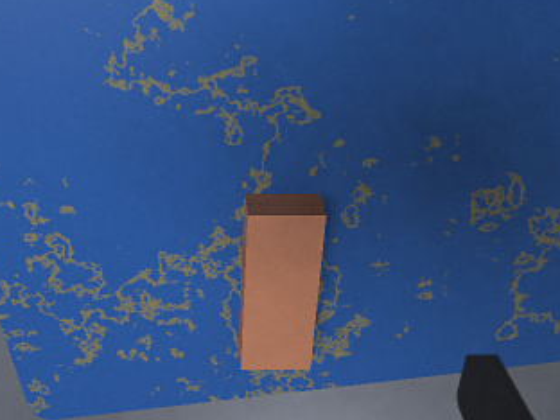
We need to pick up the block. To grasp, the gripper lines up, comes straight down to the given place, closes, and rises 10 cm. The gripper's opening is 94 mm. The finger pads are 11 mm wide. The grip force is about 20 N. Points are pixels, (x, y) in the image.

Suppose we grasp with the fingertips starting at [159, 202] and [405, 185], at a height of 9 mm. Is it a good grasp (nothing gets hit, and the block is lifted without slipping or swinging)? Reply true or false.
false
